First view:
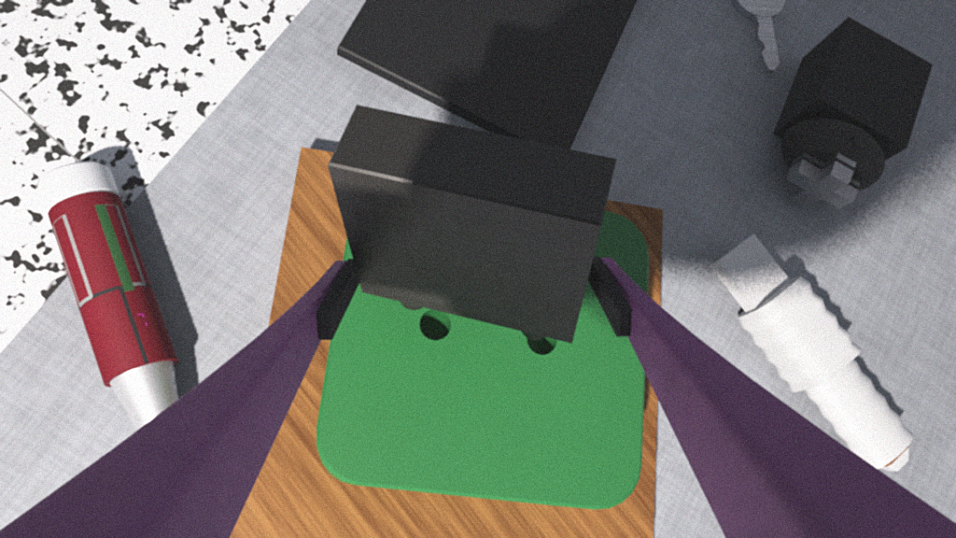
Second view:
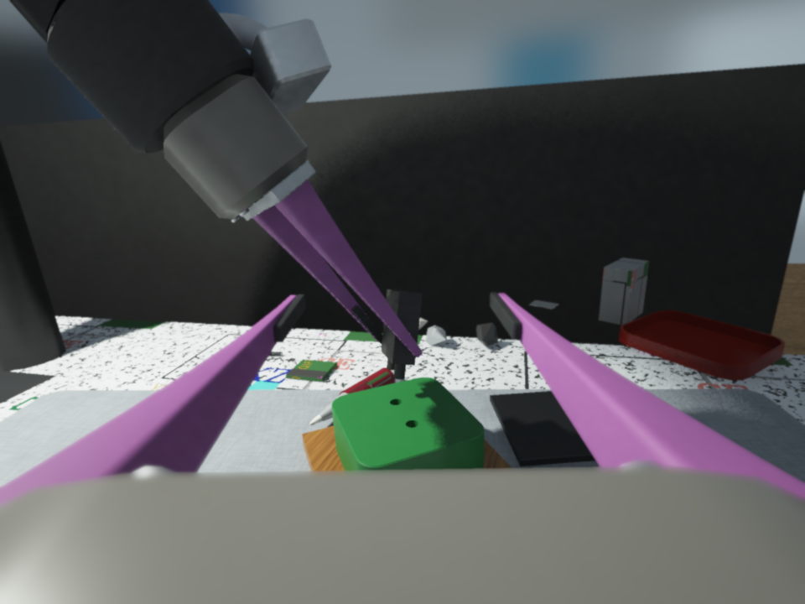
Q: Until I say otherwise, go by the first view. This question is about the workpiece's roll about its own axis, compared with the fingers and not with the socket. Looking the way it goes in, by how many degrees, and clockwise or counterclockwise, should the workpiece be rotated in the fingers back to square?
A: It should be rotated 16.0° counterclockwise back to square.
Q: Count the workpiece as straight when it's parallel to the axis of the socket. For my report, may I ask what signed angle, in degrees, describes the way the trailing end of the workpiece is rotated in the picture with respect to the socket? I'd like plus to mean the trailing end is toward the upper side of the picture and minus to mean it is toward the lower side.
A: +15.0°
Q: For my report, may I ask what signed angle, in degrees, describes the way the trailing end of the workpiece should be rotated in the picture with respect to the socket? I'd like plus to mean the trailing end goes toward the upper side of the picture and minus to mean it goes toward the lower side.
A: -15.0°
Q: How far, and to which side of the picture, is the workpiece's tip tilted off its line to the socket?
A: 10.7° to the right
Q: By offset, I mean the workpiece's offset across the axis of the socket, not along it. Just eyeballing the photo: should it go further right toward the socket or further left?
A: It should go further right.
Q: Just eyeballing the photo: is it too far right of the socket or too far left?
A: It's too far left.
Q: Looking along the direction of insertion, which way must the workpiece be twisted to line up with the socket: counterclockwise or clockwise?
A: counterclockwise
